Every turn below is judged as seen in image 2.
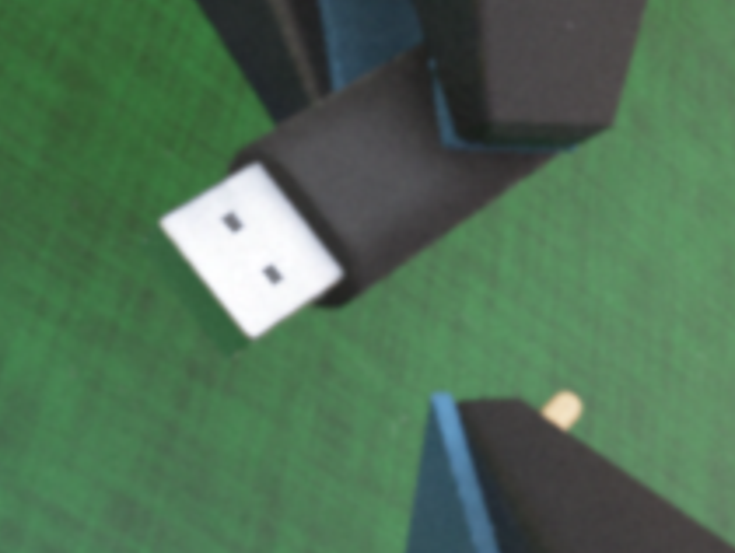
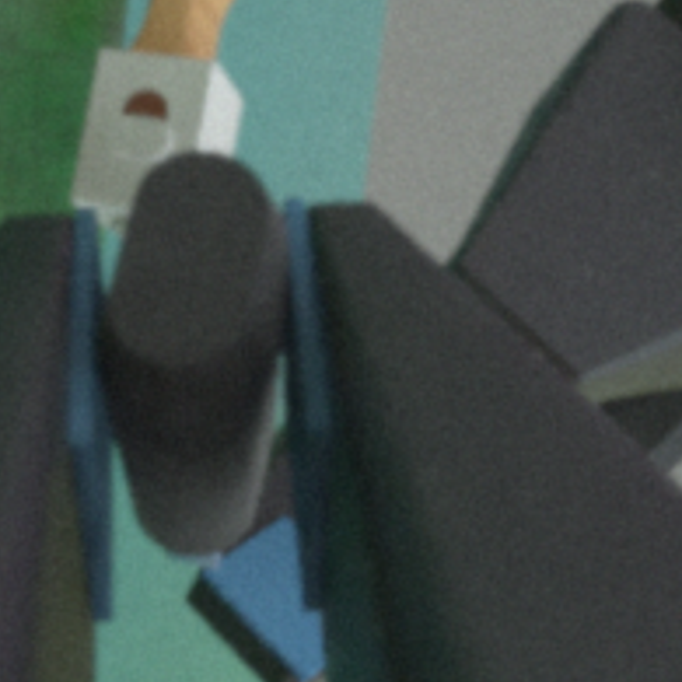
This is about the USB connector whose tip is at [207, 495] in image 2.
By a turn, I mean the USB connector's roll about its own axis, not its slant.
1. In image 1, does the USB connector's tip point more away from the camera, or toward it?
toward

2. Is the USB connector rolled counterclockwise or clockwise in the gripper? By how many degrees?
clockwise, 16°

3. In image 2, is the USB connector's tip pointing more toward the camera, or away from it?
away
